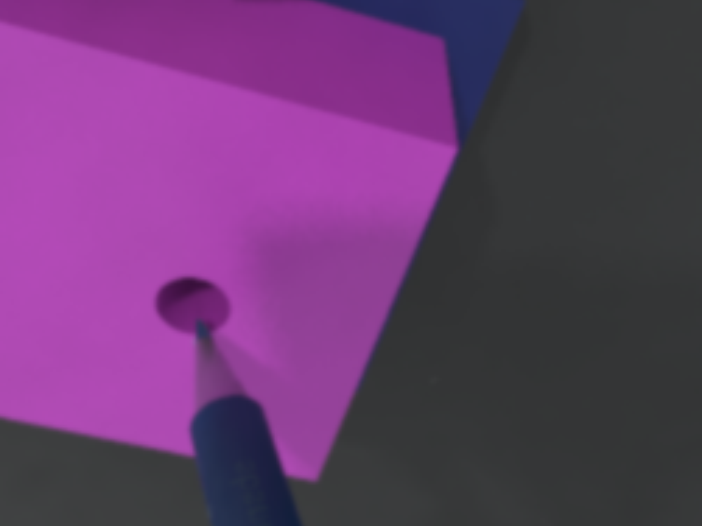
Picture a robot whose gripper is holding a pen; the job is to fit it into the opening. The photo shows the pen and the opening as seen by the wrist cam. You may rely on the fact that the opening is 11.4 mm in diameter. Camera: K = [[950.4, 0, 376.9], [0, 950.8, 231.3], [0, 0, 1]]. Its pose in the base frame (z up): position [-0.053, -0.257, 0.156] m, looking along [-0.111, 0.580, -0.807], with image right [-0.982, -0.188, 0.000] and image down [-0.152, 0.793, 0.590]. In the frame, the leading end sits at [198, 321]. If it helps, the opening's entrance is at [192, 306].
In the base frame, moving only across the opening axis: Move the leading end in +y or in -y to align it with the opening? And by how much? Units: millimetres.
2.6 mm -y
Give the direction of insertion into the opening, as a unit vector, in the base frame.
[0.00, 0.00, -1.00]
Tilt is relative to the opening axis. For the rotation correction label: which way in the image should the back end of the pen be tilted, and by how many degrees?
Left, 18°
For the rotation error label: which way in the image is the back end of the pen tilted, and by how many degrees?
Right, 18°
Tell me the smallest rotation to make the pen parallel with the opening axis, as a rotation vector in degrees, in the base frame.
[-4, 18, 0]
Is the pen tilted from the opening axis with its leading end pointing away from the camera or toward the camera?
Away
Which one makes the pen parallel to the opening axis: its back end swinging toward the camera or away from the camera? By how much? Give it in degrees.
6° away
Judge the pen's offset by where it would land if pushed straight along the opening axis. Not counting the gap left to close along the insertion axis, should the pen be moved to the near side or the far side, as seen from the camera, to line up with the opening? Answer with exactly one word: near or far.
near
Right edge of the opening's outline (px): [230, 314]
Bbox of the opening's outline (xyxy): [155, 277, 230, 334]
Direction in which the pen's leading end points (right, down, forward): [-0.32, -0.55, 0.77]
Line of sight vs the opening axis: 42°
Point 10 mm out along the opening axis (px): [182, 352]
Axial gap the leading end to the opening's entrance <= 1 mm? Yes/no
Yes
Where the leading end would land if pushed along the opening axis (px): [199, 320]
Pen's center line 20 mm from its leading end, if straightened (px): [176, 420]
